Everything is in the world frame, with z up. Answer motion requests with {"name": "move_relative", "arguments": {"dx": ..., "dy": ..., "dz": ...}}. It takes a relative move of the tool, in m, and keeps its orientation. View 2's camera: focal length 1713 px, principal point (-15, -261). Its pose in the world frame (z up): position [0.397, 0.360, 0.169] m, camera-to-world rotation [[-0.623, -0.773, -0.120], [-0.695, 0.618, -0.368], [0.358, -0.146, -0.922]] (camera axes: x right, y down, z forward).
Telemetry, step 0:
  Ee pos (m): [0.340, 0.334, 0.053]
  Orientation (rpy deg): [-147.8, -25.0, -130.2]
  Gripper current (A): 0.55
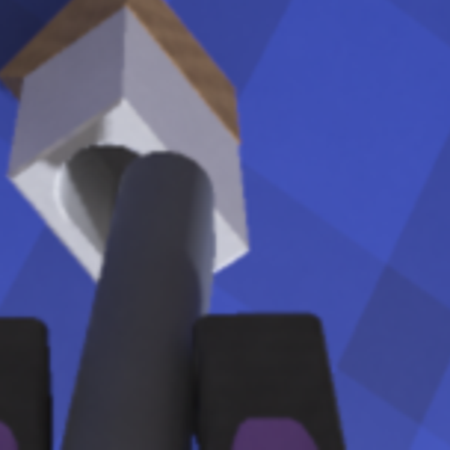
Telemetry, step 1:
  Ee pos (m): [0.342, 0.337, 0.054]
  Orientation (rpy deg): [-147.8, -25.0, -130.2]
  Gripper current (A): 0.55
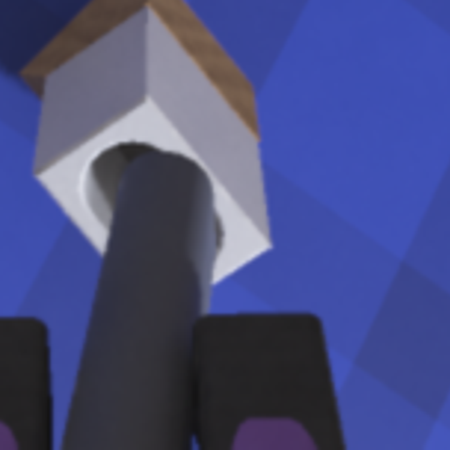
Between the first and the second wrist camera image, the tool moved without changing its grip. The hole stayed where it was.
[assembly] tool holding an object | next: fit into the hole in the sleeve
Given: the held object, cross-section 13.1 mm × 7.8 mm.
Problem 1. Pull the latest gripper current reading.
0.55 A

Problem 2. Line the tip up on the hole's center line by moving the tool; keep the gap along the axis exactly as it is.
{"name": "move_relative", "arguments": {"dx": -0.003, "dy": 0.003, "dz": -0.002}}

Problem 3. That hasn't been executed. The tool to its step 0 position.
{"name": "move_relative", "arguments": {"dx": -0.002, "dy": -0.003, "dz": -0.001}}
